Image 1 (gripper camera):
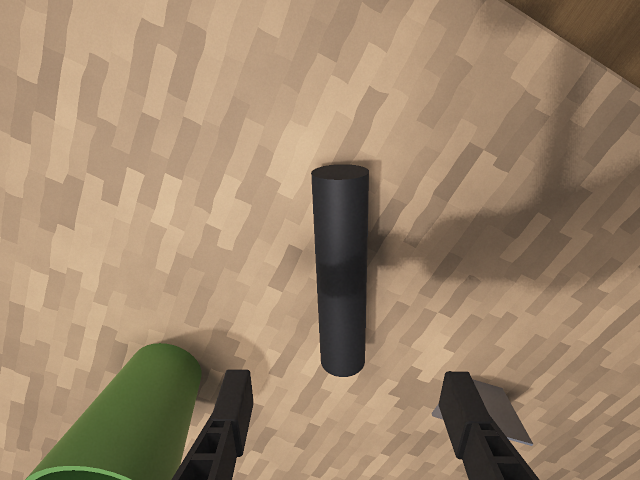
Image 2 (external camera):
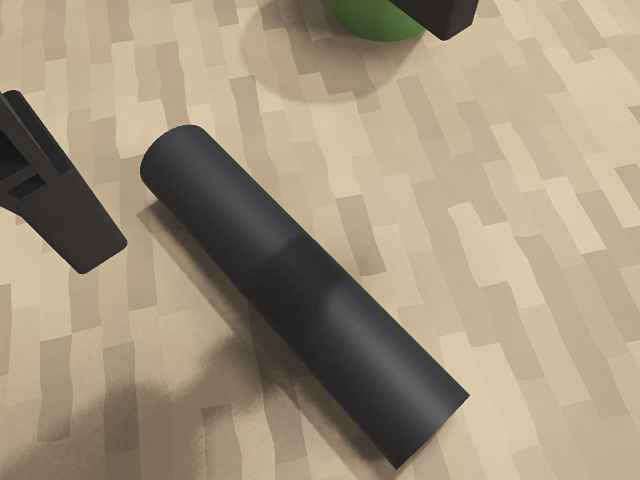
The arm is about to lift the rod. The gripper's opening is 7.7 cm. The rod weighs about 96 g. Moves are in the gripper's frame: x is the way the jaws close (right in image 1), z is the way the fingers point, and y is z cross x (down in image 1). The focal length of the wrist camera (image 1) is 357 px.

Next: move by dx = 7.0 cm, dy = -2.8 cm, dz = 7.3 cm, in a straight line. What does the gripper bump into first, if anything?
Nothing
